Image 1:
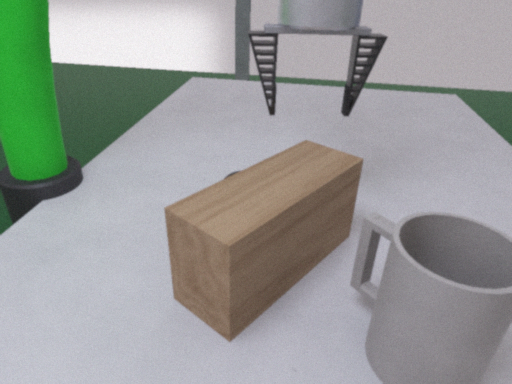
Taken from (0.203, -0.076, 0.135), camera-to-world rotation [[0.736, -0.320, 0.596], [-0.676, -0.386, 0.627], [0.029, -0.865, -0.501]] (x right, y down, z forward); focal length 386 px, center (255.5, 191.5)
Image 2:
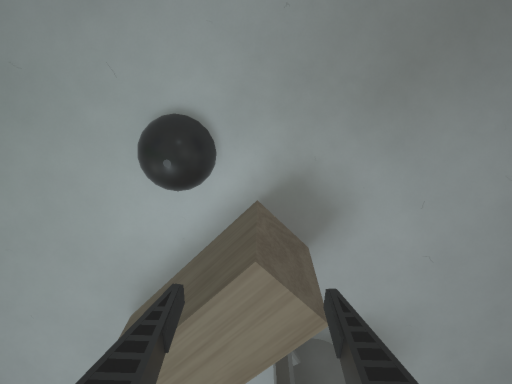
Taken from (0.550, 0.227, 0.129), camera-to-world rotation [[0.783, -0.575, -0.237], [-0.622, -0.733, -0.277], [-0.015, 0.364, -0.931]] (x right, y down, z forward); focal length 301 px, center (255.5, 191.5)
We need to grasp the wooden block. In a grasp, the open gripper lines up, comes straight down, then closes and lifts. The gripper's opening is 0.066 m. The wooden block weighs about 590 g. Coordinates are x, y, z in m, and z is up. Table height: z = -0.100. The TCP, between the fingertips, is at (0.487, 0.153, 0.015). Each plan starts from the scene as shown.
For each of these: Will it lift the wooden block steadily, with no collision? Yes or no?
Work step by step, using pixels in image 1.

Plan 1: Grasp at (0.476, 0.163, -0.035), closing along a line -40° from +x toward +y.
Open fingertips: (256, 159) and (320, 160)
Their height above the table: 0.065 m
Way in: clear.
The fingers overlap it by 0.023 m from their tips.
They meet a corner or a slope.
That's too steep for friction to hold.
Answer: No

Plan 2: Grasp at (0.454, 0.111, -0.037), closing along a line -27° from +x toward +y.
Open fingertips: (279, 191) and (346, 184)
Their height above the table: 0.063 m
Way in: a finger hits the wooden block at (353, 162).
Answer: No
